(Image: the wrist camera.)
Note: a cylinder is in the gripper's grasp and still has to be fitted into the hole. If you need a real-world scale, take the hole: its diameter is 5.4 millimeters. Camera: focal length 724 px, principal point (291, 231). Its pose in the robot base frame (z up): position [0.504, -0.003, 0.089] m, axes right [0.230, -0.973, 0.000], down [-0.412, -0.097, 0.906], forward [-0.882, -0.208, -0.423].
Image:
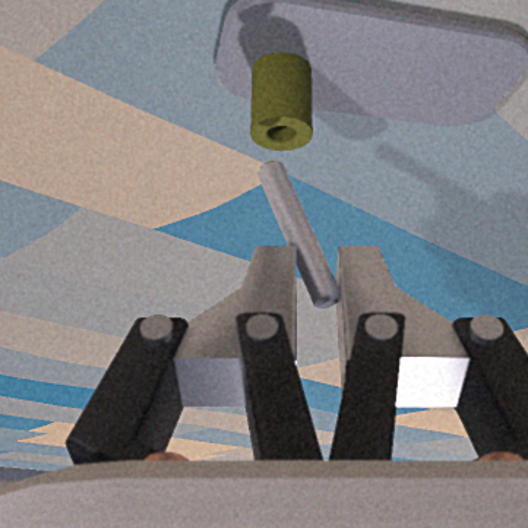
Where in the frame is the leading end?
(269, 166)
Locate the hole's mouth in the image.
(281, 134)
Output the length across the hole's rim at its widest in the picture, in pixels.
29 px
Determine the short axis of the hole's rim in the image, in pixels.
16 px
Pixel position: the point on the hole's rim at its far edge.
(281, 142)
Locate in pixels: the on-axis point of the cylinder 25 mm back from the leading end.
(322, 288)
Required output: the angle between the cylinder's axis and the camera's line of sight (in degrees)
62°
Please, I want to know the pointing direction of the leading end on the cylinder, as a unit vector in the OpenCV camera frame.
[-0.37, -0.84, 0.39]
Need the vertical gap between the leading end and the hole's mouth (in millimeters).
6.8 mm
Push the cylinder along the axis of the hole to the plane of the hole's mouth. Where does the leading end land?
(269, 133)
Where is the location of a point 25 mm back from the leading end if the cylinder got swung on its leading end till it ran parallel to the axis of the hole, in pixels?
(267, 298)
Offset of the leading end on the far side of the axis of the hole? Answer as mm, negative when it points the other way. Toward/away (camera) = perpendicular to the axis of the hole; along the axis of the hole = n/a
-0.2
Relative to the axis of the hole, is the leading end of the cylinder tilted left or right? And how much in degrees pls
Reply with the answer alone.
Left, 22°
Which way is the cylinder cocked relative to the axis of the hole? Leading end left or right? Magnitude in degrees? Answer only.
Left, 22°
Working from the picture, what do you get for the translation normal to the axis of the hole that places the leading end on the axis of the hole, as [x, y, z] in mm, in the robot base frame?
[0.2, -2.2, 0.0]
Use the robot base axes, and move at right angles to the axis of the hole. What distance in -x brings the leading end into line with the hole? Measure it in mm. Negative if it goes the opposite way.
-0.2
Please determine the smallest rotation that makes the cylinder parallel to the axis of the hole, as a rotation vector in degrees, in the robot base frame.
[-21, -5, 0]
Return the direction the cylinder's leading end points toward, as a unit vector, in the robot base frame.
[-0.08, 0.36, -0.93]
